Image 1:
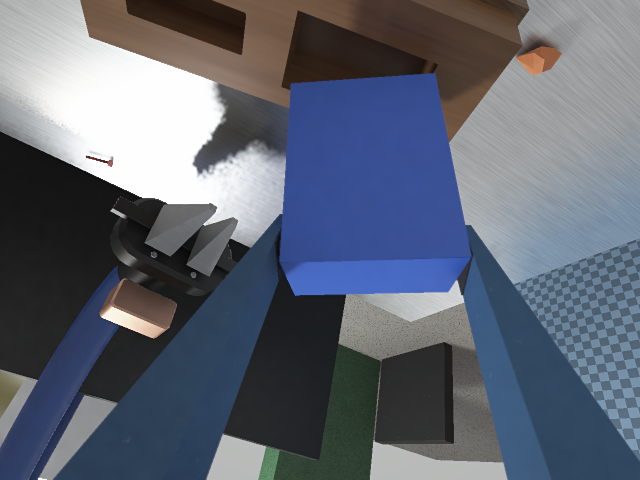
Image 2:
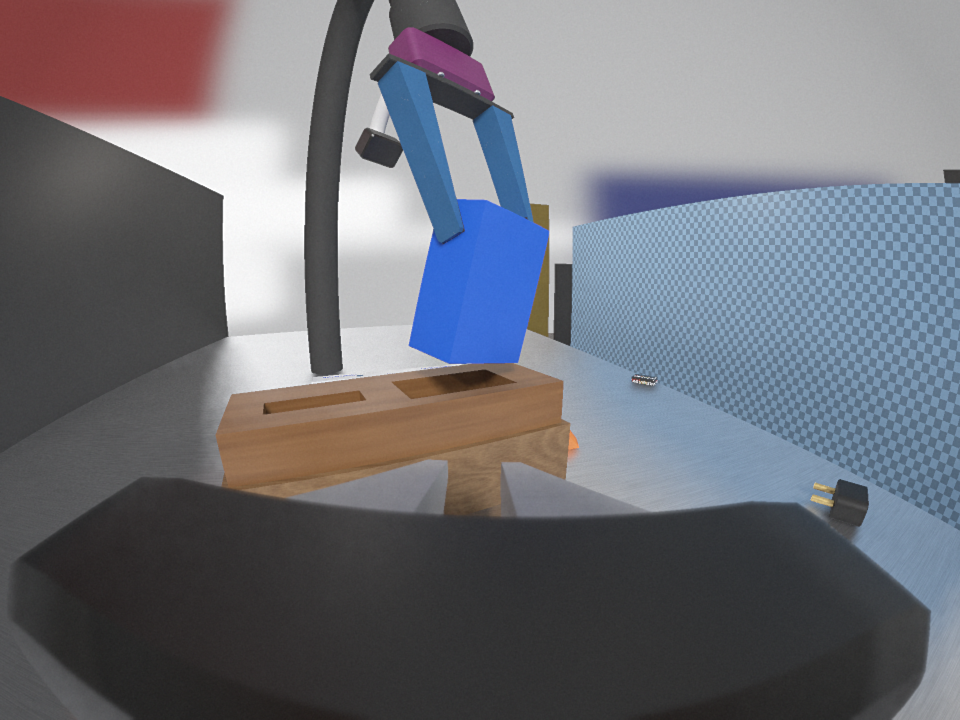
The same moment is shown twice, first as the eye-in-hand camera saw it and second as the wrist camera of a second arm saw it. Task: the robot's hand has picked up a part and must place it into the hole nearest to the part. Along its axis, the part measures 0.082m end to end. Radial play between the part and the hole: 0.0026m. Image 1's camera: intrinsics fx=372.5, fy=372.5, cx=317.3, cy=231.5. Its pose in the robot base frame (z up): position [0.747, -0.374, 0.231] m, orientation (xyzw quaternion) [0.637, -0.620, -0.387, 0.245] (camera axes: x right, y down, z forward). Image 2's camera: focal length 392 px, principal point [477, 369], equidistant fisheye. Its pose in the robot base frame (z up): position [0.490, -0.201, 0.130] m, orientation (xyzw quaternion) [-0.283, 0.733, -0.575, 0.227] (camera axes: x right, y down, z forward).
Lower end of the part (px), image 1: [361, 108]
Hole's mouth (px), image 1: [354, 76]
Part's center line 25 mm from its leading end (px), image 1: [364, 151]
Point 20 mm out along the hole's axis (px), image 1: [348, 101]
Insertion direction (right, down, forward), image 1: [0.19, -0.79, 0.58]
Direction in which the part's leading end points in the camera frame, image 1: [0.01, -0.88, 0.47]
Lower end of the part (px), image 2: [465, 355]
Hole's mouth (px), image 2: [452, 382]
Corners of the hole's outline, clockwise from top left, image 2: [390, 381], [485, 369], [517, 382], [411, 399]
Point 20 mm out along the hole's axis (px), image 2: [452, 348]
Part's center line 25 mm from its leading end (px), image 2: [475, 312]
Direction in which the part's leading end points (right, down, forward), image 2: [-0.22, 0.95, 0.21]
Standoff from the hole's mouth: 1.62 cm
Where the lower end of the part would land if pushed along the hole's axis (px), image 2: [466, 382]
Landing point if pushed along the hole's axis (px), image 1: [365, 87]
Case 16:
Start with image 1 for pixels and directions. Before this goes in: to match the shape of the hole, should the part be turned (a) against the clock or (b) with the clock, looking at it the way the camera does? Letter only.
b
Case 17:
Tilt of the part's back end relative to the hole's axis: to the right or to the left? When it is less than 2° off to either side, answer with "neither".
Right
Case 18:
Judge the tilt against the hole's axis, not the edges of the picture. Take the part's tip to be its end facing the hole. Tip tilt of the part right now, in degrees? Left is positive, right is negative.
+11°
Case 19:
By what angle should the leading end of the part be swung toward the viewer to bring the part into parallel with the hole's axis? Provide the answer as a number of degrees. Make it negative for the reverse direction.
-7
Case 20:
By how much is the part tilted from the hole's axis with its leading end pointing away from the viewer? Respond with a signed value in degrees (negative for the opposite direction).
-7
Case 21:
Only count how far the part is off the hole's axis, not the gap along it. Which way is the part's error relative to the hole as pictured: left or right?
Right
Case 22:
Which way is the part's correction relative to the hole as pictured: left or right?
Left
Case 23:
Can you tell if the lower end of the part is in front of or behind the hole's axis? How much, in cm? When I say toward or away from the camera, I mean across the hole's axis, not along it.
0.46 cm behind
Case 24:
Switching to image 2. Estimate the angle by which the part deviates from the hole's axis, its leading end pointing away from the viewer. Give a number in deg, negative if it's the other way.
0
